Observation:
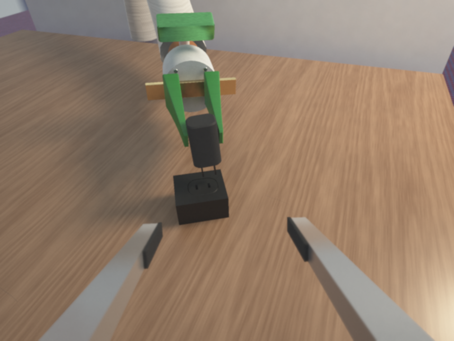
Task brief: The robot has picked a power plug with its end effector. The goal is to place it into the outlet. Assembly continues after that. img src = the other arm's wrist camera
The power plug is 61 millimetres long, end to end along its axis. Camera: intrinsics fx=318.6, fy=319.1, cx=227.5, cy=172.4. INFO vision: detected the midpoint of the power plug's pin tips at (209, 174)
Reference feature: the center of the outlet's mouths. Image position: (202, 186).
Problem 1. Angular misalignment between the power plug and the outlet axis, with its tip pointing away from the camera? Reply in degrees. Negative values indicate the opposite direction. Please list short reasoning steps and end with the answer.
If it were straight, the power plug would be seen about 50° from end-on
It's seen about 54° from end-on
Its back end leans 54 - 50 = 4° further from the camera, so its tip points nearer to the camera
Answer: -4

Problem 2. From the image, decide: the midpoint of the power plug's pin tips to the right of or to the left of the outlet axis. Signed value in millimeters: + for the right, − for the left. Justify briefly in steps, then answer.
Tip at (209, 174), outlet at (202, 186)
Gap along the axis ≈ 9.7 mm
Pushed straight in, it lands at (209, 181)
Its miss has a component of 7.4 px to the right
Scale that way ≈ 0.98 px/mm
Offset = 7.4 / 0.98 = 7.6 mm
Answer: +7.6

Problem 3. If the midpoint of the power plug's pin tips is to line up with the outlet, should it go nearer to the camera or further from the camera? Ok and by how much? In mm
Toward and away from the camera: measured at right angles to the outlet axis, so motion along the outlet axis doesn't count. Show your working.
Tip at (209, 174), outlet at (202, 186)
Gap along the axis ≈ 9.7 mm
Pushed straight in, it lands at (209, 181)
Its miss has a component of 4.2 px further from the camera
Scale that way ≈ 0.64 px/mm
Offset = 4.2 / 0.64 = 6.6 mm
Answer: 6.6 mm nearer
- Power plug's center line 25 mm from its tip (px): (205, 153)
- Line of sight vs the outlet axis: 48°
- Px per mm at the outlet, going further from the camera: 0.7
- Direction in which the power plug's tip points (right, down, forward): [0.09, 0.80, 0.59]
